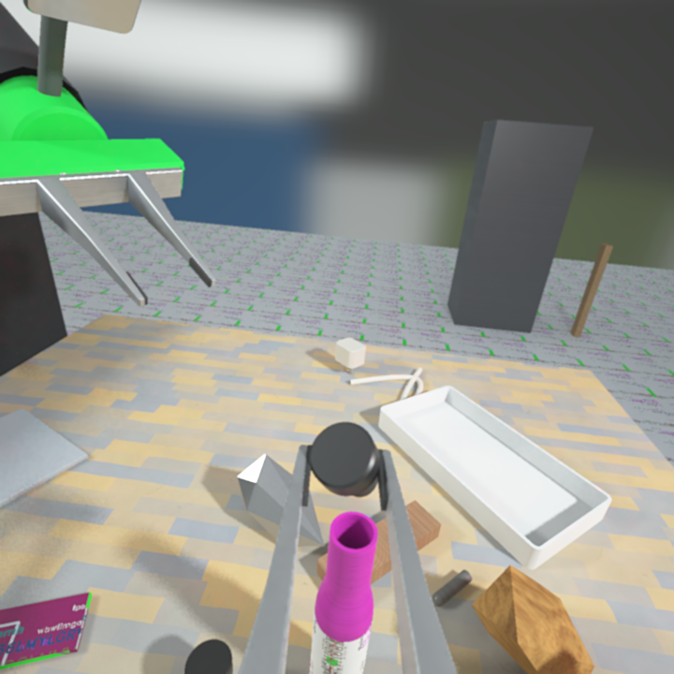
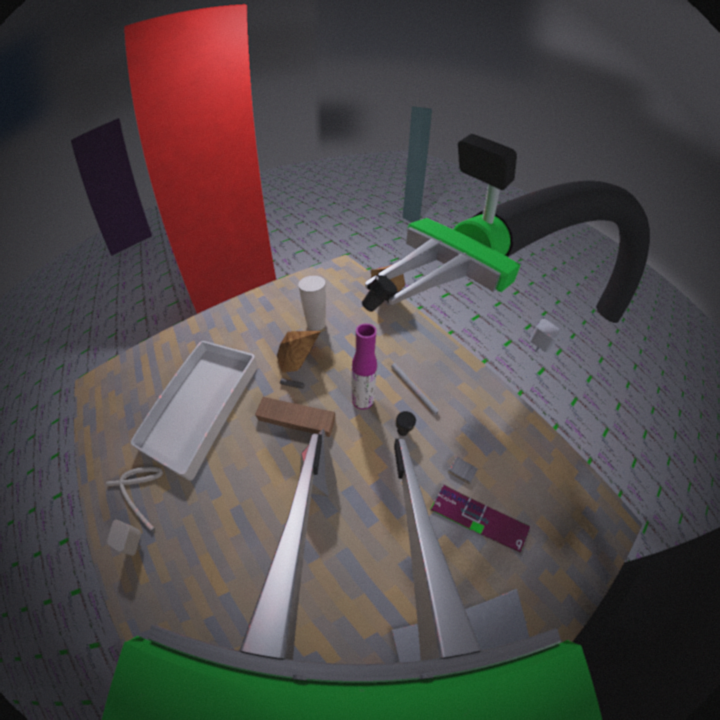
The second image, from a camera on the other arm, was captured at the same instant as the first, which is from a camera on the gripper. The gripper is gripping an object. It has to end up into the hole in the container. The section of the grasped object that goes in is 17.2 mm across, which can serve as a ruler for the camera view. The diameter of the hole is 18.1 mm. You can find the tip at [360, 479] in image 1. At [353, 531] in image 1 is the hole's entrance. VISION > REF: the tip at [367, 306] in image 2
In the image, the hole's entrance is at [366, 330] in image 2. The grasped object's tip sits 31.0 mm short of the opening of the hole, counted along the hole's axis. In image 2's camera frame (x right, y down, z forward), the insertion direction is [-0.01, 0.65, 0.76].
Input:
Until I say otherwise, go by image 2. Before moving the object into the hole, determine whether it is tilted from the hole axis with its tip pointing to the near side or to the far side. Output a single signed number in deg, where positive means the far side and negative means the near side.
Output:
-7

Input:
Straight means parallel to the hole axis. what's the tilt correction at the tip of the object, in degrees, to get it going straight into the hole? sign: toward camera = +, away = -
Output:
-7°

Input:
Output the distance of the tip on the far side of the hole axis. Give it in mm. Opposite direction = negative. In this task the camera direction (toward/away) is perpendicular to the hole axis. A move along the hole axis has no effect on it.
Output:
0.2

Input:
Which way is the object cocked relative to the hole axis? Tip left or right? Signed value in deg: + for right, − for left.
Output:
-33

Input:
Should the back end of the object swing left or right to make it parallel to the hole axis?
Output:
left
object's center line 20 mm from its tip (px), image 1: [348, 463]
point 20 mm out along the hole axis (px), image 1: [358, 498]
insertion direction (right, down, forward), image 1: [-0.08, 0.90, 0.44]
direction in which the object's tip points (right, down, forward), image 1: [0.26, 0.56, 0.79]
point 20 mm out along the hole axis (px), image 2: [366, 315]
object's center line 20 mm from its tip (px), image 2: [380, 291]
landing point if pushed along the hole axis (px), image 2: [366, 330]
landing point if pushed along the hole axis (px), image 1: [353, 531]
